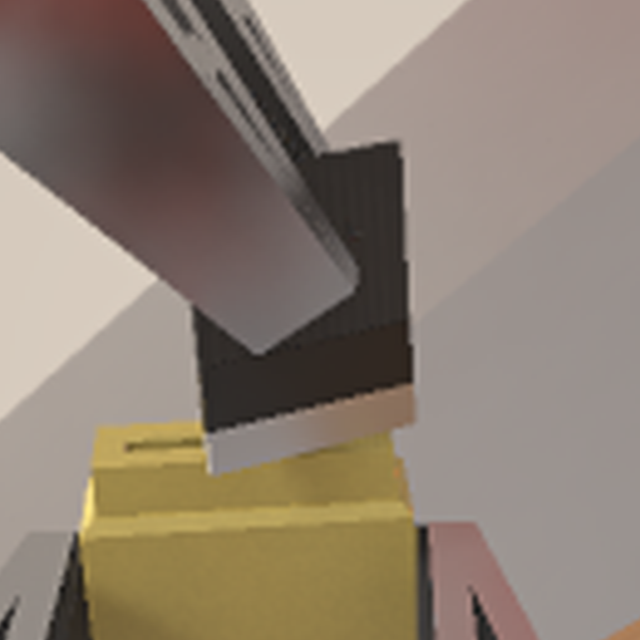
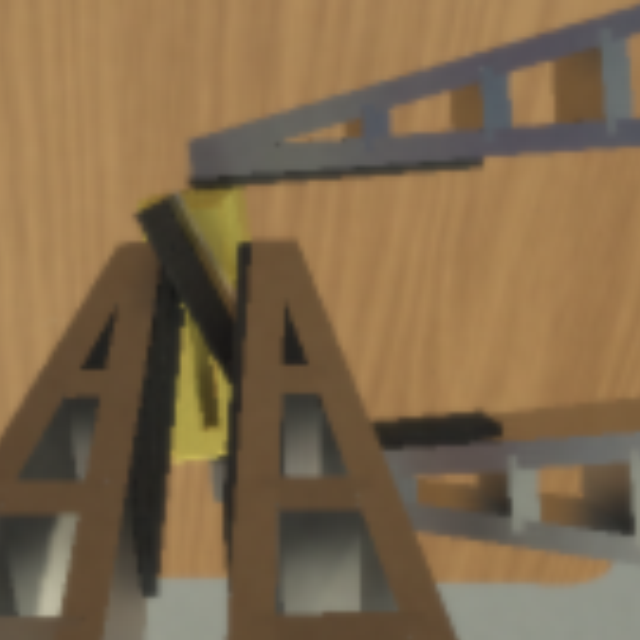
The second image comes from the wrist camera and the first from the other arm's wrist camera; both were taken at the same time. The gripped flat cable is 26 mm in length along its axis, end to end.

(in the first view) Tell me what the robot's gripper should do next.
Twist the gripped flat cable 21.2 degrees clockwise, as seen from its tail end. Shift the gripped flat cable 6.2 mm left and 3.2 mm away from the camera. Then push it straight in.

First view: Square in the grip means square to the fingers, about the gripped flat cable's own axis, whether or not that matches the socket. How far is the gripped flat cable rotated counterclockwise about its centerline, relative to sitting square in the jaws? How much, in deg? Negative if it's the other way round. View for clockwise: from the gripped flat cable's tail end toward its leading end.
+28.0
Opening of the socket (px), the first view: (242, 437)
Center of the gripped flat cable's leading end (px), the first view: (314, 447)
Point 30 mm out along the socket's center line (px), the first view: (217, 109)
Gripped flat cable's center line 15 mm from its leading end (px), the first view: (301, 287)
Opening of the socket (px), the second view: (198, 333)
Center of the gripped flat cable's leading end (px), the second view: (218, 271)
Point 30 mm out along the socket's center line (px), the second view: (166, 379)
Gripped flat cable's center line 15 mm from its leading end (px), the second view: (202, 290)
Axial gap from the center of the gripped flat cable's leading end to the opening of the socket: 0.2 mm
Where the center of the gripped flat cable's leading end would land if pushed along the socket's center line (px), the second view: (218, 271)
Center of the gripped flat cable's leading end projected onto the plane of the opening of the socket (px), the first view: (314, 449)
